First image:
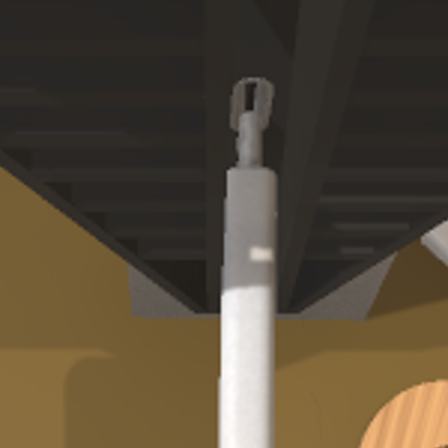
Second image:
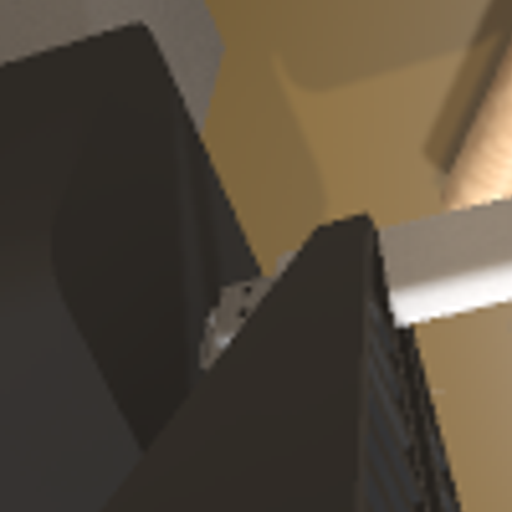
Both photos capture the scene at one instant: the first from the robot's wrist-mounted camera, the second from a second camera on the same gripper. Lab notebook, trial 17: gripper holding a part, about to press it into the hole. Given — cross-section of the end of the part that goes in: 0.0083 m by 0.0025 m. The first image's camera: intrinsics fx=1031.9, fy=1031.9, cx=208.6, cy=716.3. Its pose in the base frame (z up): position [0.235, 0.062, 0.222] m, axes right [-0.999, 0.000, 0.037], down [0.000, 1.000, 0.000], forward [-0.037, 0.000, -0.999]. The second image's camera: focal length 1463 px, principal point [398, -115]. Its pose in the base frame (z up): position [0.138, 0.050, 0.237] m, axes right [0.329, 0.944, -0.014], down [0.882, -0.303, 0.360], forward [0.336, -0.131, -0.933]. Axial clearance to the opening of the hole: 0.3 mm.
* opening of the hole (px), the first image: [251, 106]
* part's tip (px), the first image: [249, 133]
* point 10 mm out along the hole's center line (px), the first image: [251, 200]
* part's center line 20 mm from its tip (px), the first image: [247, 309]
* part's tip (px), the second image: [220, 317]
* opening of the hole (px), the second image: [213, 346]
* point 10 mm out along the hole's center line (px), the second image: [302, 321]
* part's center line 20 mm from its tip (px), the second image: [396, 274]
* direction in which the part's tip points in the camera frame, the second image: [-0.95, 0.27, 0.16]
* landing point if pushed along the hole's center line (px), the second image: [218, 318]
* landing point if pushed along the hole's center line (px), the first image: [249, 130]
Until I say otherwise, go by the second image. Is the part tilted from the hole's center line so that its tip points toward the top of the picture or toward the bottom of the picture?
up
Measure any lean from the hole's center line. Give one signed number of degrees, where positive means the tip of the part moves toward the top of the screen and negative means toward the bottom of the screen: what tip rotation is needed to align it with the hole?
-2.0
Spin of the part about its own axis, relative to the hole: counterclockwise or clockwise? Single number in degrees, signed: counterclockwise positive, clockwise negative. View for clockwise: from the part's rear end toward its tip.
+2.1
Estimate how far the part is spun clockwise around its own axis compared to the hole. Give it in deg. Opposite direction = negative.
-2.1
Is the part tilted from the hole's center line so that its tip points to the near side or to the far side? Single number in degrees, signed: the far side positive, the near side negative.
+1.5
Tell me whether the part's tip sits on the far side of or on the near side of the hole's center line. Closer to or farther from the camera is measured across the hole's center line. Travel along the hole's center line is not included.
far side
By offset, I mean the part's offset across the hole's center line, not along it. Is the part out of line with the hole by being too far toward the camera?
No
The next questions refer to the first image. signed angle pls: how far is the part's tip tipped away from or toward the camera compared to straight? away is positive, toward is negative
+2.4°
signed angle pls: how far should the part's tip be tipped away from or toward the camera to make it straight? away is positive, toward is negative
-2.4°
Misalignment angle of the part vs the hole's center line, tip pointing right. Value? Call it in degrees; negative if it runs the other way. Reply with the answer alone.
+0.7
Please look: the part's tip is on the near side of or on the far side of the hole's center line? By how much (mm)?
4.4 mm to the far side
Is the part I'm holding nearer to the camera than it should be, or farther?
It's farther than it should be.
